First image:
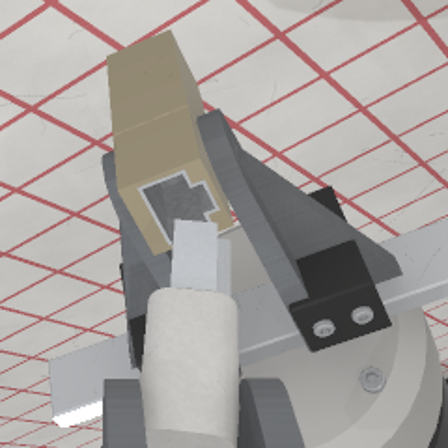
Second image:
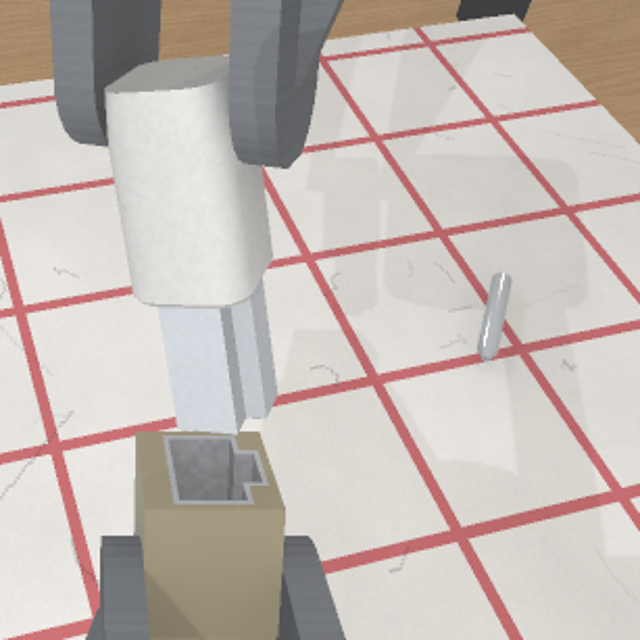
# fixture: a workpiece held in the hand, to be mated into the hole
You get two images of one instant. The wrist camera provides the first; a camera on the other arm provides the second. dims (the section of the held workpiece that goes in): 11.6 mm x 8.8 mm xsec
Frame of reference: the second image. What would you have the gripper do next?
Tilt the workpiece's rear end 10° right and 2° away from the camera, pivoting on its tip. Roll it 25° counterclockwise, as seen from its rear end. Shift the workpiece 2 mm left and 1 mm away from the camera. Then push it straight in.
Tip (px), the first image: [194, 246]
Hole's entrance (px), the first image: [176, 208]
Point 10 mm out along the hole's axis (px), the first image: [183, 248]
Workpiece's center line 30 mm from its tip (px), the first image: [188, 412]
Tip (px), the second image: [223, 404]
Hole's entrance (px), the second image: [206, 468]
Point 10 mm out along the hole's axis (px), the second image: [209, 388]
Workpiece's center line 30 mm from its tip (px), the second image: [184, 144]
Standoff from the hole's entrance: 9 mm
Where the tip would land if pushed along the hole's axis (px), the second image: [220, 475]
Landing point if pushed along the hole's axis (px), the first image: [187, 211]
